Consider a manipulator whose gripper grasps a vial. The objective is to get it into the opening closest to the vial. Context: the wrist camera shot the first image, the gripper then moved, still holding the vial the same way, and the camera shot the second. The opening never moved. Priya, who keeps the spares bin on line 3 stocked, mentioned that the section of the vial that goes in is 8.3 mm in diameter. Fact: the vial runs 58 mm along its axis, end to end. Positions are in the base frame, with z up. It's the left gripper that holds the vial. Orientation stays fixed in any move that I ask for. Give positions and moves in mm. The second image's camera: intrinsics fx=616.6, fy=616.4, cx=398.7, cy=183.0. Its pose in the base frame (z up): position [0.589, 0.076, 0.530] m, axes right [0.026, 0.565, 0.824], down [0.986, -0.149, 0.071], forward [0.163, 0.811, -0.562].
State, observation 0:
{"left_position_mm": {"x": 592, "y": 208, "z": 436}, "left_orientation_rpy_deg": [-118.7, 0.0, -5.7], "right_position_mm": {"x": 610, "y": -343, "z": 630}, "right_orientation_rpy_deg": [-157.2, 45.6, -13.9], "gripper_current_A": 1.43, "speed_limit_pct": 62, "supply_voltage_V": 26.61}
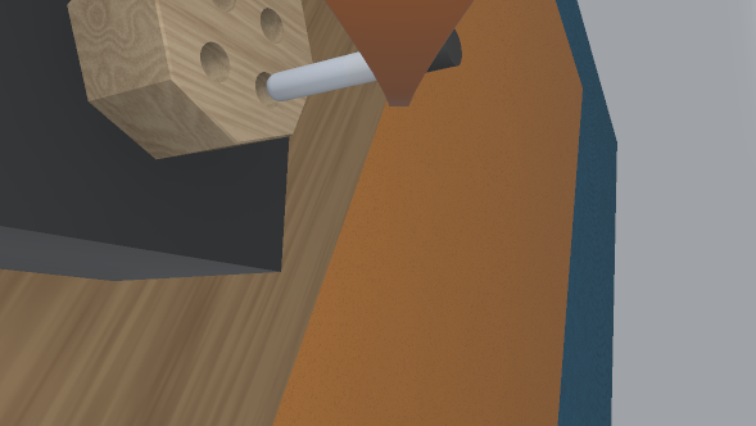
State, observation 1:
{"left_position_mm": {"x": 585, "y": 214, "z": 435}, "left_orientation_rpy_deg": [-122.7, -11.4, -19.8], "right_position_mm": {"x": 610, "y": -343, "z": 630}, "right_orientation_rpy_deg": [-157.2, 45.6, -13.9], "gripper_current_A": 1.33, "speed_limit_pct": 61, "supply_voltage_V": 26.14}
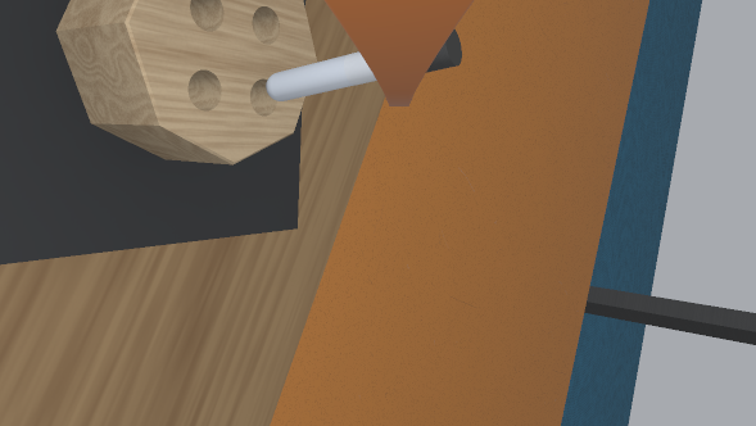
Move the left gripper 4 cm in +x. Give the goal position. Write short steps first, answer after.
Now at {"x": 585, "y": 214, "z": 435}
Move by {"x": 40, "y": 0, "z": 0}
x: 585 + 40 = 625
y: 214 + 0 = 214
z: 435 + 0 = 435
So: {"x": 625, "y": 214, "z": 435}
